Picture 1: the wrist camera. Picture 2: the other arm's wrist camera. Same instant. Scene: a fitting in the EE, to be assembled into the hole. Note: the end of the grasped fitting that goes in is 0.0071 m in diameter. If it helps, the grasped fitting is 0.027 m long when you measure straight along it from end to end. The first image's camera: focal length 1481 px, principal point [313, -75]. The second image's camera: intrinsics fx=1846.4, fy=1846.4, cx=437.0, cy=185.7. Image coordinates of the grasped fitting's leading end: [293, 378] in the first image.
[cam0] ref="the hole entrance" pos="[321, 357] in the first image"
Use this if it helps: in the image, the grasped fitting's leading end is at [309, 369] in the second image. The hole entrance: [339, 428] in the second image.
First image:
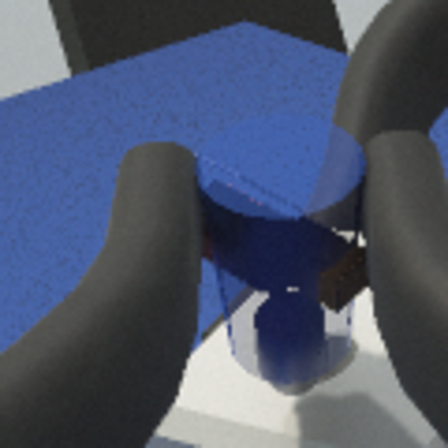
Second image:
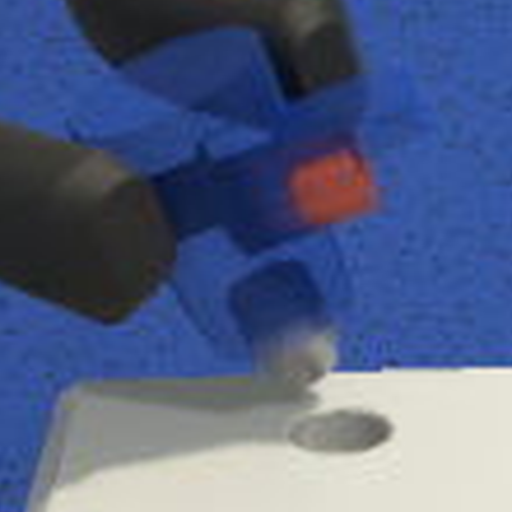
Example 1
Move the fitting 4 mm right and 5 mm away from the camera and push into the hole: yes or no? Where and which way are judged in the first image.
No. Tilt the fitting's back end 17.0° left and 15.9° away from the camera, pivoting on its tip. Then make that move, and push it straight in.
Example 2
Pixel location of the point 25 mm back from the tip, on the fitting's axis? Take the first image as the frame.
[281, 182]
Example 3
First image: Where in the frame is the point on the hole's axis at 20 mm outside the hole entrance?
[245, 203]
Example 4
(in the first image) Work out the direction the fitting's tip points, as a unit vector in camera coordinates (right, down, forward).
[0.04, 0.88, 0.47]
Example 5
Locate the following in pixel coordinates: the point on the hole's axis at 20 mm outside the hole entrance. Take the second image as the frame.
[334, 186]
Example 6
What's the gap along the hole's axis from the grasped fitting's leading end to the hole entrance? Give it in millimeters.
3 mm
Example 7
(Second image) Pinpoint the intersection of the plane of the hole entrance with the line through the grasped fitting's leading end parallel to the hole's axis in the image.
[310, 398]
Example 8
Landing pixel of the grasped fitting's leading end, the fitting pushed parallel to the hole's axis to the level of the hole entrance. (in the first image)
[302, 397]
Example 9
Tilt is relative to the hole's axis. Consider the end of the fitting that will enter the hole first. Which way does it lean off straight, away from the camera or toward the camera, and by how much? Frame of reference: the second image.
Away from the camera, 6.3°
